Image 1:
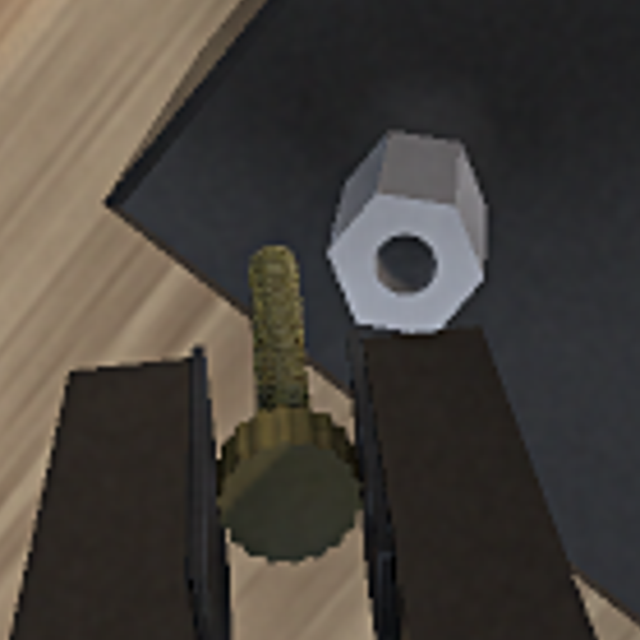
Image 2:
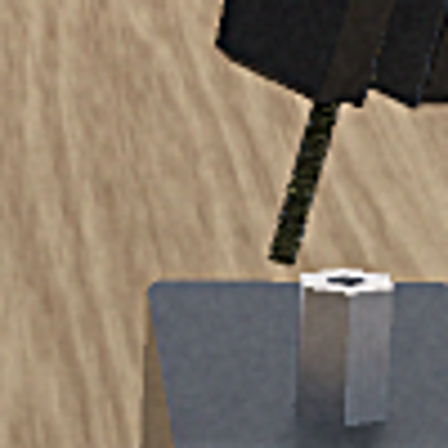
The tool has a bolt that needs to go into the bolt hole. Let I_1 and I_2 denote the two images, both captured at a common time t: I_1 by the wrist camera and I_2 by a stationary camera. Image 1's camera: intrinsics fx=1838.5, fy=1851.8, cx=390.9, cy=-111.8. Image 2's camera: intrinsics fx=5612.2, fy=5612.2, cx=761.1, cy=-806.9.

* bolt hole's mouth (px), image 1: (405, 265)
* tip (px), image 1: (273, 265)
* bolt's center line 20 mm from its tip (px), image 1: (288, 473)
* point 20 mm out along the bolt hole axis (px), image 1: (385, 407)
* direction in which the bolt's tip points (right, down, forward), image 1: [-0.10, -0.33, 0.94]
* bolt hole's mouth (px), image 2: (346, 281)
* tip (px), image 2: (281, 261)
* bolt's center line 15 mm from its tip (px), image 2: (324, 111)
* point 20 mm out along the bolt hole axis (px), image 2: (355, 76)
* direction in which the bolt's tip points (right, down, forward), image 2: [-0.28, 0.96, 0.03]
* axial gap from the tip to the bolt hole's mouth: 2.8 mm
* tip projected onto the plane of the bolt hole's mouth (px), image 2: (279, 290)
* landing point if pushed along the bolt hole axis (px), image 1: (278, 248)

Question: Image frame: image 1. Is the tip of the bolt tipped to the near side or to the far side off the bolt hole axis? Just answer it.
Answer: near side

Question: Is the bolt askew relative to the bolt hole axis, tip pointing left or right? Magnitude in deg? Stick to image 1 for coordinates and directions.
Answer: left, 11 degrees

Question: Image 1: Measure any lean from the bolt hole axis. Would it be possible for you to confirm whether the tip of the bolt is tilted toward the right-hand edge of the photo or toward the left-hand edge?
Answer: It is tilted toward the left-hand edge.

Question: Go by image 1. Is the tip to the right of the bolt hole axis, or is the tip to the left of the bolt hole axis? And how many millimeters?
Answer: left, 7.9 mm

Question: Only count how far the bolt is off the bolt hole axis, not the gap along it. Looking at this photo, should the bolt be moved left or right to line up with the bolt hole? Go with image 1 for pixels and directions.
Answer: It should be moved right.
